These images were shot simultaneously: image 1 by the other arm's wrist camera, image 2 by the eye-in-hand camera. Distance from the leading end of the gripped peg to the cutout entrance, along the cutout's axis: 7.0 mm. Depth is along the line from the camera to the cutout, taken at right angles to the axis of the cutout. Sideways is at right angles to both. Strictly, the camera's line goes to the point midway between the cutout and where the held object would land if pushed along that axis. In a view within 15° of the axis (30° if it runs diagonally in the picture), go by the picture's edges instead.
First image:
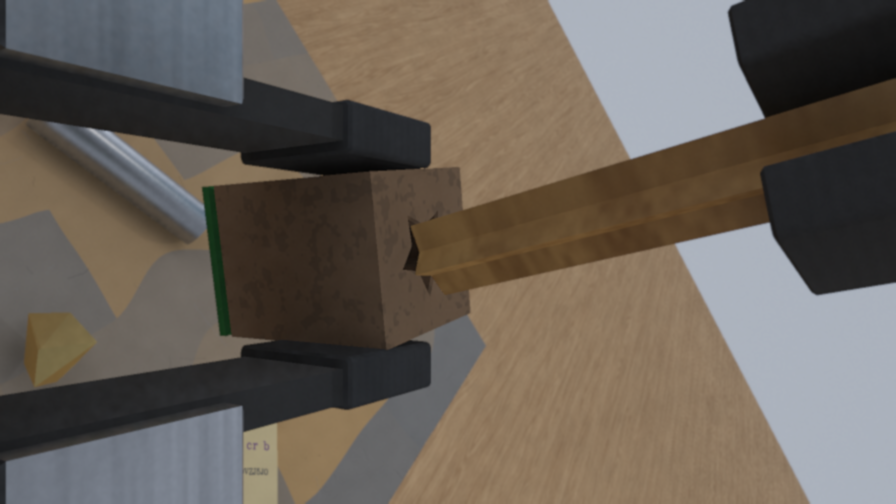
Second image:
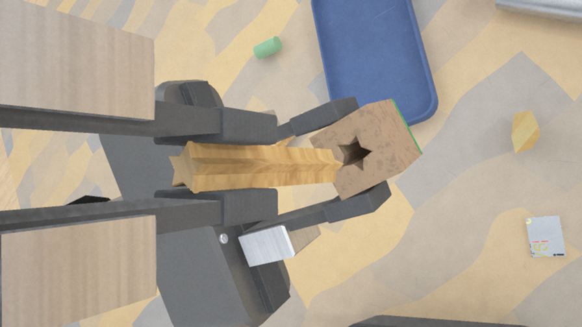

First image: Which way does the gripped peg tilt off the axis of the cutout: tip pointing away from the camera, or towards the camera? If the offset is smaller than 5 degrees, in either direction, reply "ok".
ok
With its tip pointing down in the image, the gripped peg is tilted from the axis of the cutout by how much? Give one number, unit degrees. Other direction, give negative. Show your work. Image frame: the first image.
Tip at x=432, y=255
50 mm back along its center line: x=750, y=170
If it were straight, that would be at x=762, y=253
The difference has a component of 82.8 px up in the image
At about 7.93 px/mm, that's 82.8 / 7.93 = 10.4 mm
Its rear end leans asin(10.4 / 50) = 12° that way, so its tip points down in the image
Answer: 12
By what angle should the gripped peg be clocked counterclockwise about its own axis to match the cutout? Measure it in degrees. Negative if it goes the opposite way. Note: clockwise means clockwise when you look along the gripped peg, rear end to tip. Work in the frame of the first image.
-1
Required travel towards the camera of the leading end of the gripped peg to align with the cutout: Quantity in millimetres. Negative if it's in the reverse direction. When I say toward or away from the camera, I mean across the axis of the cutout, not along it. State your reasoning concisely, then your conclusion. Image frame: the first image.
The first image: tip at x=432, y=255, cutout at x=426, y=250
The second image: tip at x=328, y=166, cutout at x=353, y=154
Let g be the gap along the axis, d the offset away from the first image's camera, and s the offset downward in the first image
s ≈ 0.9 mm
In the first image it looks 0.9 mm out along the axis: 0.83 g + 0.55 d = 0.9
In the second image it looks 11.0 mm out along the axis: 0.36 g - 0.92 d + 0.12 s = 11.0
Solving: g = 7.1 mm, d = -9.1 mm
Answer: -9.1
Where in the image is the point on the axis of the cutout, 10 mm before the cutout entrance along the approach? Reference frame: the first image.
x=473, y=250
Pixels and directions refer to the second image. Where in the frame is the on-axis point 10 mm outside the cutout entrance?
x=345, y=158
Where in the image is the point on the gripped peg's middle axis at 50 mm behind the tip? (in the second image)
x=250, y=167
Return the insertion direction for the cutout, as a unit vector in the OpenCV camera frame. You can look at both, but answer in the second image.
[0.45, -0.19, 0.87]
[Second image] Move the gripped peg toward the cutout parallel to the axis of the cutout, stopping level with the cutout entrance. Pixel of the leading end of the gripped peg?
x=335, y=163
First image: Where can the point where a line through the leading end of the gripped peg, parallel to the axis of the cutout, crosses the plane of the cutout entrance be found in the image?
x=397, y=255
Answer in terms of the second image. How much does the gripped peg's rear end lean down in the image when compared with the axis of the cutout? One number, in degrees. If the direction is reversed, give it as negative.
-12
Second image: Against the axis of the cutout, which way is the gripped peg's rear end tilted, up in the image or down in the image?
Up
